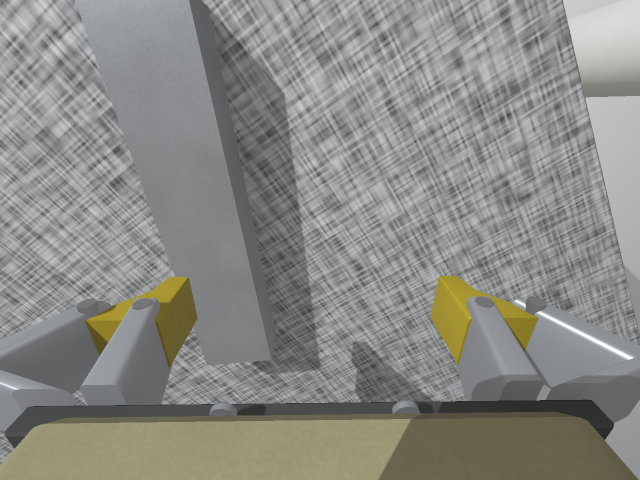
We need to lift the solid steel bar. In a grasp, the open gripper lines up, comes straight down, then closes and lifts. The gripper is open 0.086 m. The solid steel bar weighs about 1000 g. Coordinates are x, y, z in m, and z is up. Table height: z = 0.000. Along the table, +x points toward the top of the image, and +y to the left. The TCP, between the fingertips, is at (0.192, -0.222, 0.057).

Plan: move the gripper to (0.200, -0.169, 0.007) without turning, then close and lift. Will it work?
Yes

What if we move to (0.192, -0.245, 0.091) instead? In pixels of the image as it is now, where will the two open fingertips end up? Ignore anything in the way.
(234, 381) and (574, 377)

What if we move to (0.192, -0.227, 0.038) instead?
(224, 271) and (431, 271)

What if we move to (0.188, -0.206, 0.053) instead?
(157, 300) and (387, 298)
